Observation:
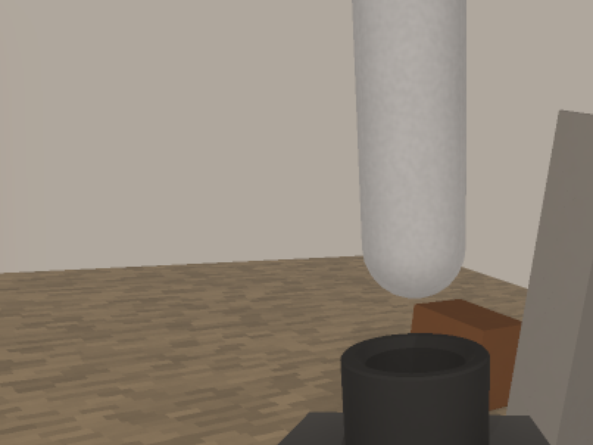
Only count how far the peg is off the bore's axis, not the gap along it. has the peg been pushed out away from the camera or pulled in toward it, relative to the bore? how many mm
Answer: pulled in toward the camera, 9.9 mm
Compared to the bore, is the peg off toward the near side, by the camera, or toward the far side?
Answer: Toward the near side, 9.9 mm.
